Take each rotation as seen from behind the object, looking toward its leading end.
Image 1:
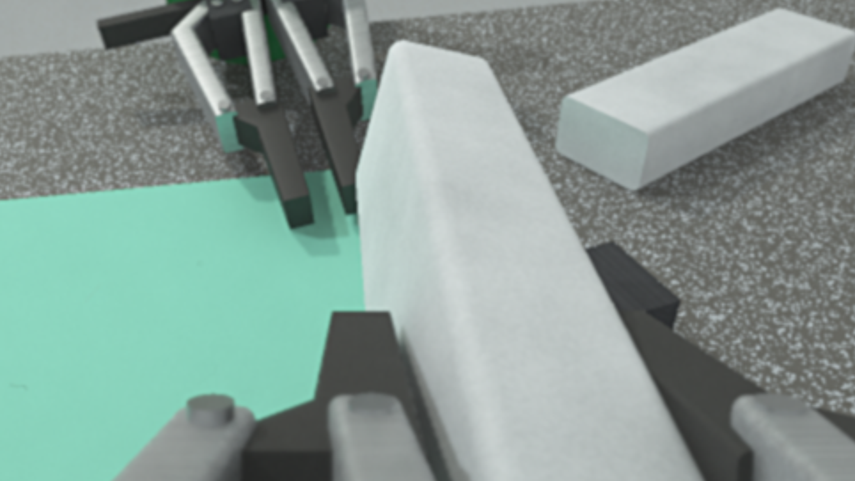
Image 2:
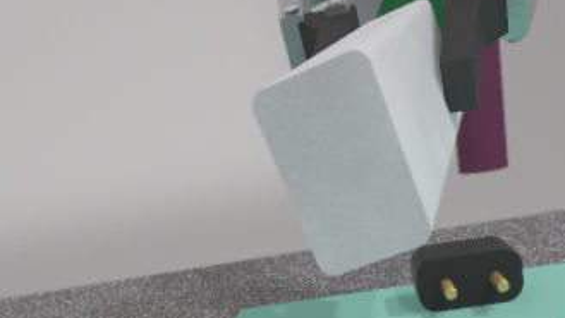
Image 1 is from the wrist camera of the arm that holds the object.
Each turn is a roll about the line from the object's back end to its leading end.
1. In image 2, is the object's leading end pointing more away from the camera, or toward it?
toward
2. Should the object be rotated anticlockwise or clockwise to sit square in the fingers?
anticlockwise
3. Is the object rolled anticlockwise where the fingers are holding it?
no
